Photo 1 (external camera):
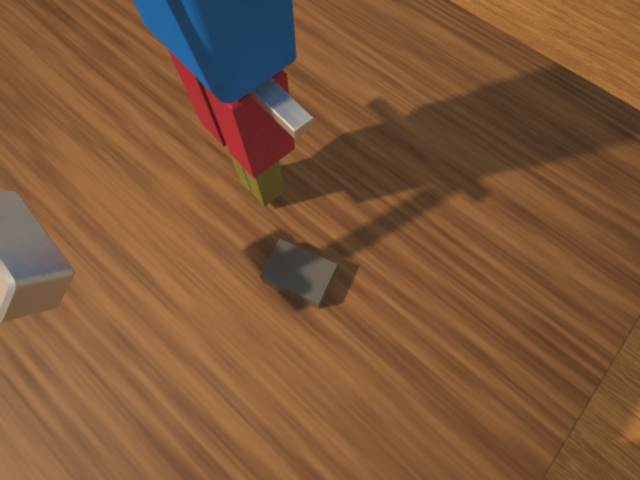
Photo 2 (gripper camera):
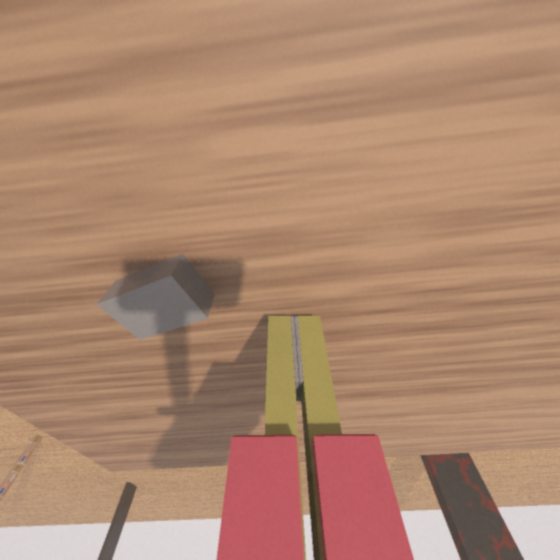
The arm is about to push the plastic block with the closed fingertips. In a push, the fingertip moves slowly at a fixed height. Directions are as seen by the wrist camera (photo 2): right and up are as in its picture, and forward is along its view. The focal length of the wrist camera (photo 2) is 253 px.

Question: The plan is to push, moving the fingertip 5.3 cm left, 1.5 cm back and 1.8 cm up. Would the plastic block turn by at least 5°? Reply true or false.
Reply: true
